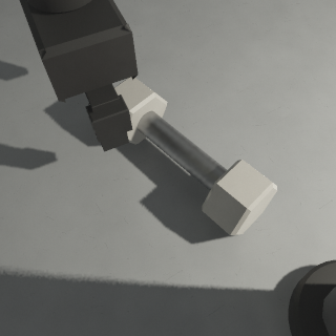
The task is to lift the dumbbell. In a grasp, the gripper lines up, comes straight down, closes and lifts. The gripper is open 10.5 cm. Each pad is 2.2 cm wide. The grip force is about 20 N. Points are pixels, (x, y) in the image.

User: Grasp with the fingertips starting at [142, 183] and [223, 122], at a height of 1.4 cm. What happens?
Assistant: It's held firmly, and lifts cleanly.
